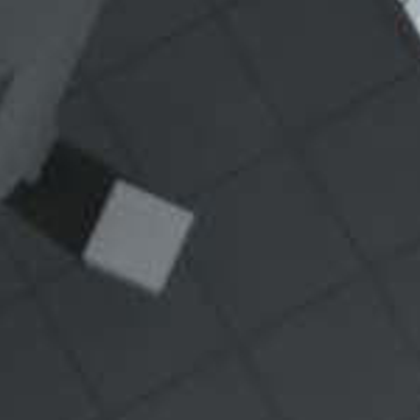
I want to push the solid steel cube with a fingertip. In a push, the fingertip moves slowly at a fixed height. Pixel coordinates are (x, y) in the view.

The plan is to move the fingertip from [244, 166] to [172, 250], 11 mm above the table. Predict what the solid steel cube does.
It slides, and turns clockwise by about 50° (seen from above).
